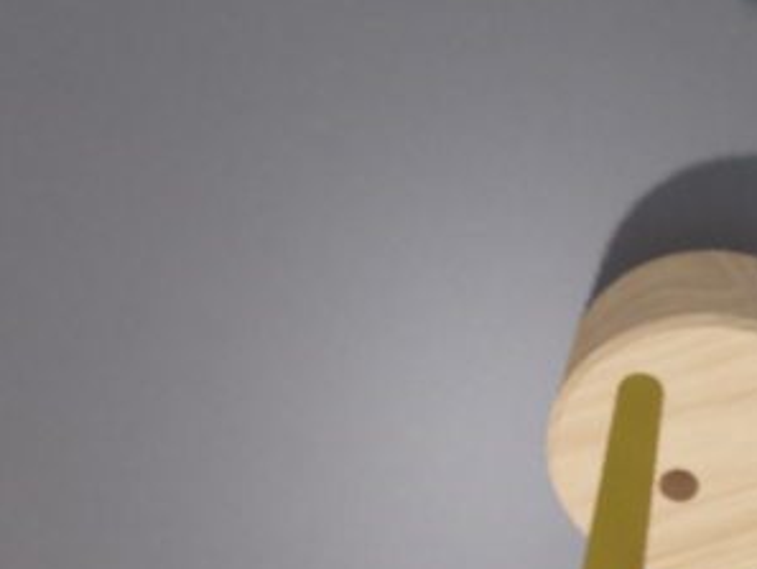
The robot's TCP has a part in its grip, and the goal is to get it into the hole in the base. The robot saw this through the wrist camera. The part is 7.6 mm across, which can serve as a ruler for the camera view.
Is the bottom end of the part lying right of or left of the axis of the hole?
left

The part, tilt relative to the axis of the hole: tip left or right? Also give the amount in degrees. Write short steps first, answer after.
Tip at (640,393)
30 mm back along its center line: (622,509)
If it were straight, that would be at (622,509)
The difference has a component of 0.0 px left
At about 7.6 px/mm, that's 0.0 / 7.6 = 0.0 mm
Its tail end leans asin(0.0 / 30) = 0° that way
Answer: 0 deg

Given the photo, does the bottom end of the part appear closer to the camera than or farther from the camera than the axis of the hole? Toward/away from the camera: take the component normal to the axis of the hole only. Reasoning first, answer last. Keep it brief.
Tip at (640,393), hole at (678,485)
Gap along the axis ≈ 35.2 mm
Pushed straight in, it lands at (655,296)
Its miss has a component of 184.8 px closer to the camera
Scale that way ≈ 4.4 px/mm
Offset = 184.8 / 4.4 = 42.0 mm
Answer: closer
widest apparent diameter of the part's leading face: 48 px
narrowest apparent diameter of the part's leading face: 41 px
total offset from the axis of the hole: 42.8 mm
